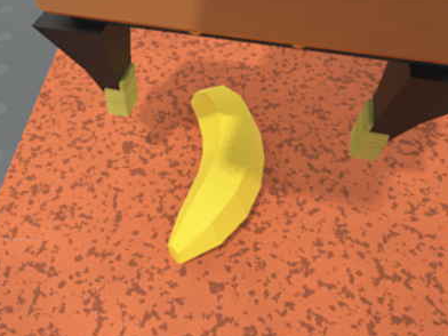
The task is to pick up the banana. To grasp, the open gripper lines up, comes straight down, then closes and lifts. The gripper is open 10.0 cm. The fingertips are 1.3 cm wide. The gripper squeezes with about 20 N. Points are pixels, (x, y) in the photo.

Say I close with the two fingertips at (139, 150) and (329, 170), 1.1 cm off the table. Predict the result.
It's held firmly, and lifts cleanly.
